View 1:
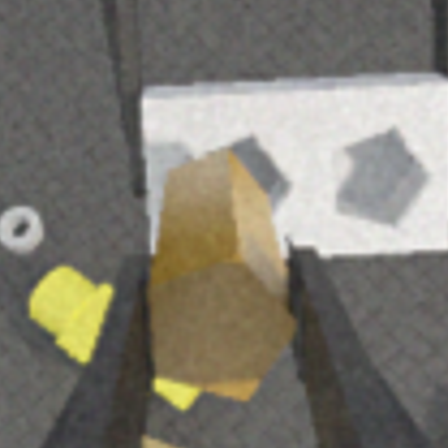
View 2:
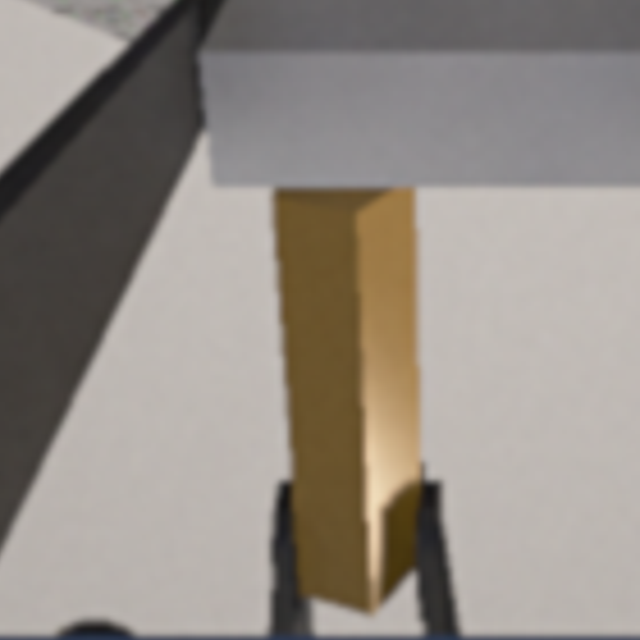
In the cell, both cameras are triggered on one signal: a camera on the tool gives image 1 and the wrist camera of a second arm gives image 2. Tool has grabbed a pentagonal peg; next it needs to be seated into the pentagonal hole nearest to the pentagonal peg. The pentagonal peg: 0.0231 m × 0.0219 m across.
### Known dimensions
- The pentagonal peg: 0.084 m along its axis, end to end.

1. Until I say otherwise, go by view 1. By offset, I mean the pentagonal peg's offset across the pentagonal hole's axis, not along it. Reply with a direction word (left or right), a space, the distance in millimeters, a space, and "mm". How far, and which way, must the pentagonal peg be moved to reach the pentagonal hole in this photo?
right 5.6 mm

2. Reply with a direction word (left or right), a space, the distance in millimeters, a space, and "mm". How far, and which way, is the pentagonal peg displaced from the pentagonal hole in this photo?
left 5.6 mm

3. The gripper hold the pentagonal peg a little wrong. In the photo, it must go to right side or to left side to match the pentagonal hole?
Right side
